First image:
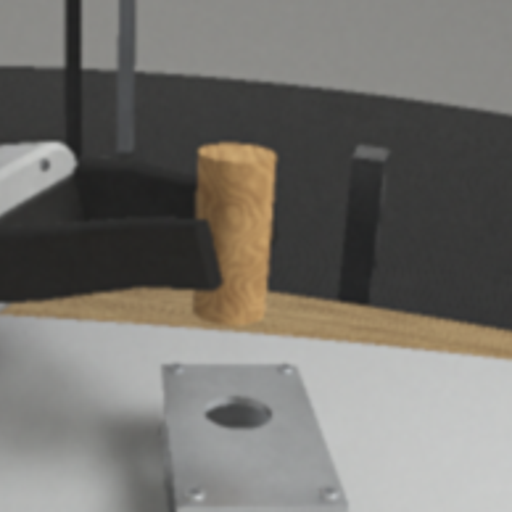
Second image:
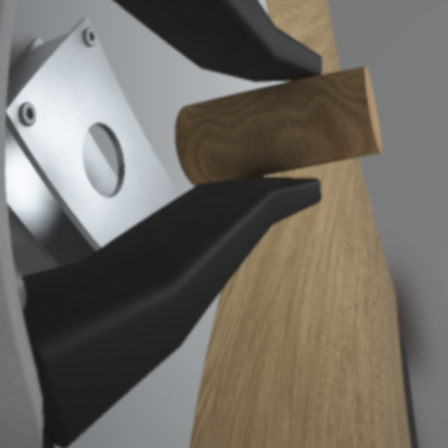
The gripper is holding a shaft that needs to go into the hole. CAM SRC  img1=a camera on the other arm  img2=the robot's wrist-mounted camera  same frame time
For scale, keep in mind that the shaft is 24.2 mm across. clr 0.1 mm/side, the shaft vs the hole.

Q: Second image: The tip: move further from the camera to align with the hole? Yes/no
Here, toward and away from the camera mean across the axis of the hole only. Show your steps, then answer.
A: The second image: tip at x=194, y=146, hole at x=104, y=159
The first image: tip at x=228, y=310, hole at x=237, y=412
Let g be the gap along the axis, d the offset away from the second image's camera, and s the offset downward in the second image
s ≈ 2.4 mm
In the second image it looks 27.7 mm out along the axis: 0.79 g + 0.61 d - 0.01 s = 27.7
In the first image it looks -5.4 mm across the axis (right is positive): 0.9 d - 0.43 s = -5.4
Solving: g = 38.8 mm, d = -4.9 mm
Final answer: yes

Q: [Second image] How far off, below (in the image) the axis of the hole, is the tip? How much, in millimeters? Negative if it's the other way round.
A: 2.4

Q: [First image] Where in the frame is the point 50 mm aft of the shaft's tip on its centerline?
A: x=236, y=167

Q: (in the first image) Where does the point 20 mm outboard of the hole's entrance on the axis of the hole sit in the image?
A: x=241, y=361

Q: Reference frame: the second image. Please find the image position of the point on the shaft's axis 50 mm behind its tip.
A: x=356, y=112

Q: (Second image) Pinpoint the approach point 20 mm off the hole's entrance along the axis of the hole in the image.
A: x=150, y=148

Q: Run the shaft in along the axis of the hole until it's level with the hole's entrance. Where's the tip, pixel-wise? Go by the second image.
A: x=97, y=169

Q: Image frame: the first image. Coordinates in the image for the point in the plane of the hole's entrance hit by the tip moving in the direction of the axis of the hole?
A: x=222, y=411

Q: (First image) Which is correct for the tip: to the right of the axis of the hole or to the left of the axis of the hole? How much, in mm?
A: left, 5.4 mm

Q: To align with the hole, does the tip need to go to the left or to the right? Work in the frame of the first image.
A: right
